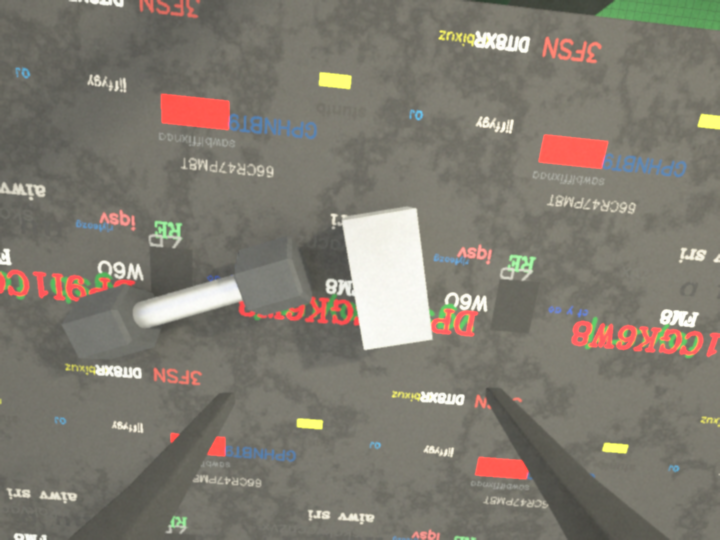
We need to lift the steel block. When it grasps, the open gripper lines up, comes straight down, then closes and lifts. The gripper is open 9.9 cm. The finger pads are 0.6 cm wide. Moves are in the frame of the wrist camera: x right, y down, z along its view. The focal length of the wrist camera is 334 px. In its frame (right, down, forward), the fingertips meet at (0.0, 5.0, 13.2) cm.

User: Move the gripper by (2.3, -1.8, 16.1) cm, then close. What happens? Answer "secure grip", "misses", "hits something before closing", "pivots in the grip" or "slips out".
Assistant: pivots in the grip

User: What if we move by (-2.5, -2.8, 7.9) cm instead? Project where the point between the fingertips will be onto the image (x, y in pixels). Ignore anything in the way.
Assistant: (320, 304)

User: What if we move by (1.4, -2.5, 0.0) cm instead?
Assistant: (396, 332)

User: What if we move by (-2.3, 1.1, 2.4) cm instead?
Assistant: (311, 399)

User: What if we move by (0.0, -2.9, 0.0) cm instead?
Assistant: (360, 321)

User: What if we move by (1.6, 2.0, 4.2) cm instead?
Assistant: (390, 403)

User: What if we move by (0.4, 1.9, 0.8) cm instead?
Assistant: (368, 433)

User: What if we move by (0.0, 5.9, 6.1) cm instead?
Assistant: (359, 457)

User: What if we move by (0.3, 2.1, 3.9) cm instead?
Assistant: (367, 407)
